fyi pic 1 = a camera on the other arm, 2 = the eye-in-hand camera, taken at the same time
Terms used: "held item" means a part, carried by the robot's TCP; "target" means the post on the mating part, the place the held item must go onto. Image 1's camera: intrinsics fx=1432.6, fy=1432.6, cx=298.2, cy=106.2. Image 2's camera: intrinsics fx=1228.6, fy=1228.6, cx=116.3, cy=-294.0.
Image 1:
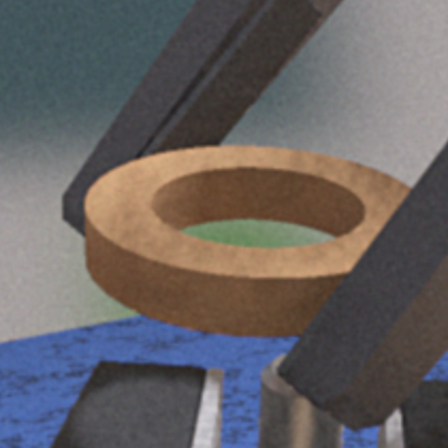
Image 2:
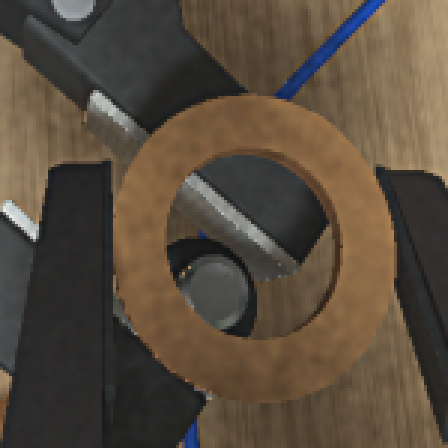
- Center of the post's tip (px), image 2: (215, 291)
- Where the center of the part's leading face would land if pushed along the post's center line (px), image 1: (250, 366)
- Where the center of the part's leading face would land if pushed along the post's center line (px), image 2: (236, 253)
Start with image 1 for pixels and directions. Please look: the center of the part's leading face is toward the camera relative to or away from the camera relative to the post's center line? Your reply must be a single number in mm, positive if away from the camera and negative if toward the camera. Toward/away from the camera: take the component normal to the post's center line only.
0
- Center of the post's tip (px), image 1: (304, 367)
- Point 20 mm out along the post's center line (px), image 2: (239, 277)
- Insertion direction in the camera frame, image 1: [-0.05, 0.95, 0.31]
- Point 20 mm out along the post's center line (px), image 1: (319, 120)
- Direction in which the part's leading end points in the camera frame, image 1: [-0.05, 0.95, 0.31]
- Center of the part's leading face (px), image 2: (247, 245)
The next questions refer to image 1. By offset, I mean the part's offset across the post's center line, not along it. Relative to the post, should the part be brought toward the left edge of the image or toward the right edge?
It should be brought toward the right edge.
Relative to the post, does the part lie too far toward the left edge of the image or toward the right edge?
It lies too far toward the left edge.
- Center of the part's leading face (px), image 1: (256, 261)
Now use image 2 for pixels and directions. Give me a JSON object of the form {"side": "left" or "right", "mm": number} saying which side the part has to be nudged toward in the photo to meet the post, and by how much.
{"side": "left", "mm": 2}
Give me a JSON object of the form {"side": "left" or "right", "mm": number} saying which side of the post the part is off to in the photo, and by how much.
{"side": "right", "mm": 2}
